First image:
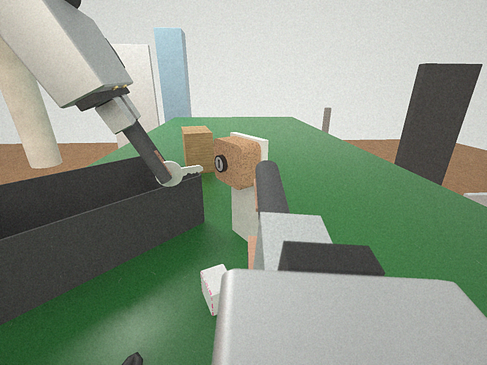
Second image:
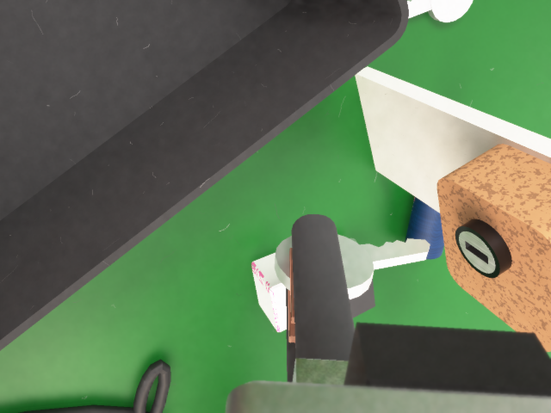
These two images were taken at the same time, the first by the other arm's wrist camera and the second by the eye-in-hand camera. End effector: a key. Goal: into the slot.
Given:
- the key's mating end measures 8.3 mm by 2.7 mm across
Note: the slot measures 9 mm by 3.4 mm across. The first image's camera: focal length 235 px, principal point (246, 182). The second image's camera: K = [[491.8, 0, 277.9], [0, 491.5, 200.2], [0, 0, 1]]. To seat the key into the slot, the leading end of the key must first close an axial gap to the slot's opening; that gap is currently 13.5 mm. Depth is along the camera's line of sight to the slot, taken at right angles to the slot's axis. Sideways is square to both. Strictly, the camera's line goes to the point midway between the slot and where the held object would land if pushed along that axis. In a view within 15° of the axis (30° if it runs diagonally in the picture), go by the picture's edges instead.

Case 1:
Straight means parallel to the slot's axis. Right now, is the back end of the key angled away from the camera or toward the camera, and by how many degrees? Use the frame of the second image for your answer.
Toward the camera, 15.5 degrees
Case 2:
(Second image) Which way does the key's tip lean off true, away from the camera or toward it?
Away
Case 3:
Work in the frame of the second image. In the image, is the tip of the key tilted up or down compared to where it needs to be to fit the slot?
down
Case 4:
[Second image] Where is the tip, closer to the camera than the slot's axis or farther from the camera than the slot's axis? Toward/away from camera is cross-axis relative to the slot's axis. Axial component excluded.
closer
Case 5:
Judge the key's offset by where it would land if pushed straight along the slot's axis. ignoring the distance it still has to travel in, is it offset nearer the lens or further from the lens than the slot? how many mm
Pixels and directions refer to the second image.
nearer the lens, 4 mm
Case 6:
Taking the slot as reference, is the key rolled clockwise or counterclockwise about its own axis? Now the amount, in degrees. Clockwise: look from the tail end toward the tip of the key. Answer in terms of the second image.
clockwise, 1.0°
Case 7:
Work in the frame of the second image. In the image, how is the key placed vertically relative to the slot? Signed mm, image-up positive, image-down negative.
+9 mm
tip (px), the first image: (203, 168)
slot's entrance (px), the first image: (219, 164)
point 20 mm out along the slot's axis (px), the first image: (201, 167)
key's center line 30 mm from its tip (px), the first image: (172, 173)
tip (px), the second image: (426, 245)
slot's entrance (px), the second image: (476, 252)
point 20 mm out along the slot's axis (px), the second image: (422, 287)
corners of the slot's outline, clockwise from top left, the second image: (465, 240), (487, 256), (488, 264), (465, 248)
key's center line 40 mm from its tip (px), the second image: (298, 268)
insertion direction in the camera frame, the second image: [0.85, -0.48, 0.20]
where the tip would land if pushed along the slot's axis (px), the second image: (463, 222)
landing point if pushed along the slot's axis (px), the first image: (214, 166)
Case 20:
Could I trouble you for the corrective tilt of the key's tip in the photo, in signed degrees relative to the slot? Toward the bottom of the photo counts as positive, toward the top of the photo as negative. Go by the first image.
-3.2°
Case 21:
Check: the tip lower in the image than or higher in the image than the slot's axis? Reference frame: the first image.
lower
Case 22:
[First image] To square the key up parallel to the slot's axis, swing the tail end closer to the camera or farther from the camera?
closer
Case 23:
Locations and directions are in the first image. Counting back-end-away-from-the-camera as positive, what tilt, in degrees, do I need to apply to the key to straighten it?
-22.9 degrees
